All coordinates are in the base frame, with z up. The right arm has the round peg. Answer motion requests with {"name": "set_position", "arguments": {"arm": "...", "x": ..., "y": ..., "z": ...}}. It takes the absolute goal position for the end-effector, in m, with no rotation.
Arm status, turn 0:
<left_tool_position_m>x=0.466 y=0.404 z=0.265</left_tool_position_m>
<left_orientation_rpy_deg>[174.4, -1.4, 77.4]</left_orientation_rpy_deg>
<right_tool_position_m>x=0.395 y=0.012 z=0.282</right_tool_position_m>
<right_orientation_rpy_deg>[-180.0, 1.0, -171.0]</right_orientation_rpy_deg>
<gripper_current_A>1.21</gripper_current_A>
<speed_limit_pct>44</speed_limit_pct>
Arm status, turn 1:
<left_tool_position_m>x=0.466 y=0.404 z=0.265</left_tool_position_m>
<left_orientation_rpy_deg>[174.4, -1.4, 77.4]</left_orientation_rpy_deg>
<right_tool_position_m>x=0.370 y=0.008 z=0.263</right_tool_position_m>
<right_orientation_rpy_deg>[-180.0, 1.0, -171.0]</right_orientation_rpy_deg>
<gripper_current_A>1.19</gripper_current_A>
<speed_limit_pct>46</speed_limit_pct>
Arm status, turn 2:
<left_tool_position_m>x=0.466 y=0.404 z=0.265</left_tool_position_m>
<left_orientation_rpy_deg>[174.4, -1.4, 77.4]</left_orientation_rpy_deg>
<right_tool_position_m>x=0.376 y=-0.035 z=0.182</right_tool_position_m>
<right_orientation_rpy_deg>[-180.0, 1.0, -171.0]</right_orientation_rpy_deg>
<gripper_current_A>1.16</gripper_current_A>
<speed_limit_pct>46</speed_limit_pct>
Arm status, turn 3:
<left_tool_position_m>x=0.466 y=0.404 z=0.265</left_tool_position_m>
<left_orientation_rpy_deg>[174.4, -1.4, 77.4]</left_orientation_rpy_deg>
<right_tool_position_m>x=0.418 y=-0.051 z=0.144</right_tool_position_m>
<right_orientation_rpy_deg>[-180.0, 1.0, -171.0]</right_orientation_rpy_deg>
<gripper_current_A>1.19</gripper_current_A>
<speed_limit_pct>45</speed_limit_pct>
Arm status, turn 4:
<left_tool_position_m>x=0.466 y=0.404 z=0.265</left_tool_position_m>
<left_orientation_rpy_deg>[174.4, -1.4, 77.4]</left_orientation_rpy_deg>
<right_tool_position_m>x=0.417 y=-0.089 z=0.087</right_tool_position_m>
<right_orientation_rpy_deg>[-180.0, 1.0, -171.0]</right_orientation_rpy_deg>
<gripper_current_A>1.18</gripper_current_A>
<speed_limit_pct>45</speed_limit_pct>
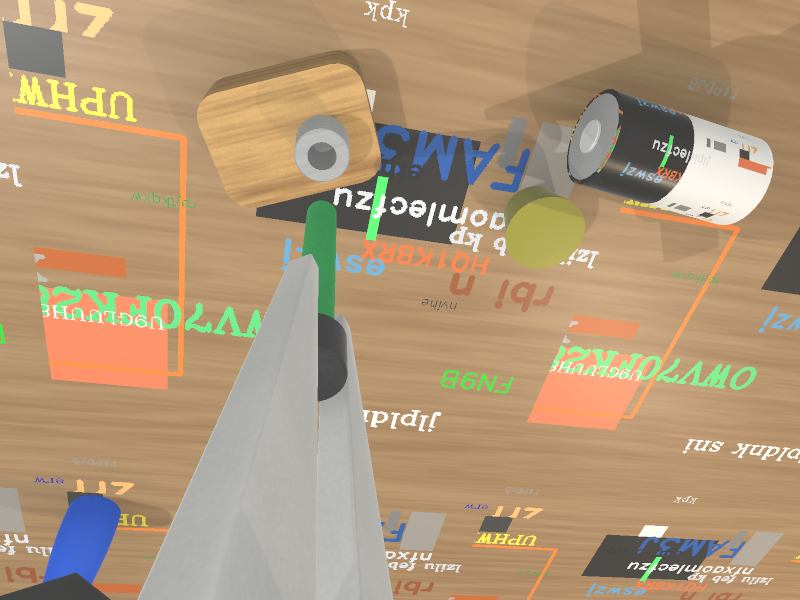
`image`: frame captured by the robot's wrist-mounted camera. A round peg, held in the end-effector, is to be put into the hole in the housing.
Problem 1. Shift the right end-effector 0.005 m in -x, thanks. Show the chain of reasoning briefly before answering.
Now at x=0.417 y=-0.089 z=0.087
Move by x=-0.005 y=0.000 z=0.000
x: 0.417 - 0.005 = 0.412
y: -0.089 + 0.000 = -0.089
z: 0.087 + 0.000 = 0.087
Final answer: {"name": "set_position", "arguments": {"arm": "right", "x": 0.412, "y": -0.089, "z": 0.087}}
